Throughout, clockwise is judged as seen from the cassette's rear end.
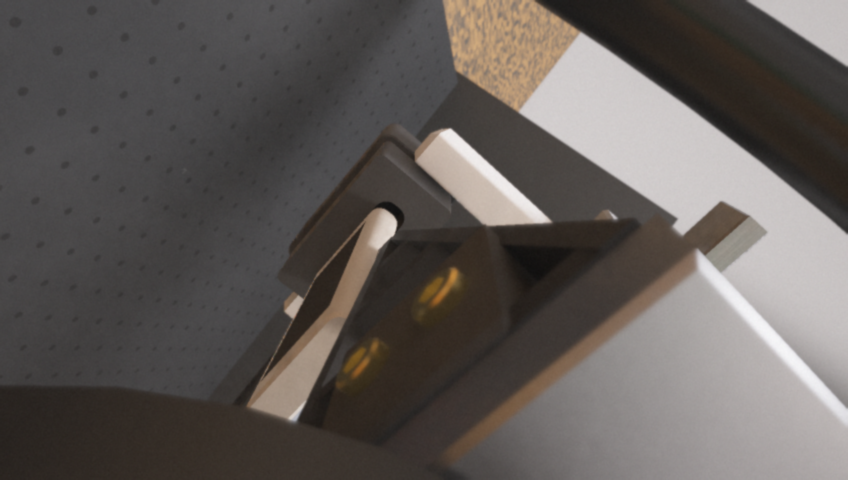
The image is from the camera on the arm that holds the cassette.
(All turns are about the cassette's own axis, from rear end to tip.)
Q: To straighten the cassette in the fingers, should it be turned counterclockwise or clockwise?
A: clockwise
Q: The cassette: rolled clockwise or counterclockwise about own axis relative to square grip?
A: counterclockwise
